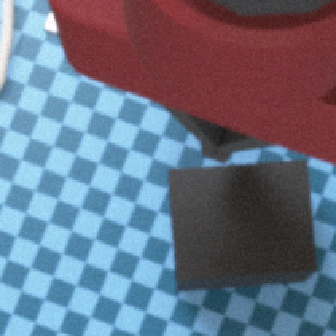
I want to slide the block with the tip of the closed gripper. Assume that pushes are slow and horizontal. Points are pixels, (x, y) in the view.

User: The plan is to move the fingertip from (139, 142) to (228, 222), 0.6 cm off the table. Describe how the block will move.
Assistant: It slides, and turns counterclockwise by about 20° (seen from above).
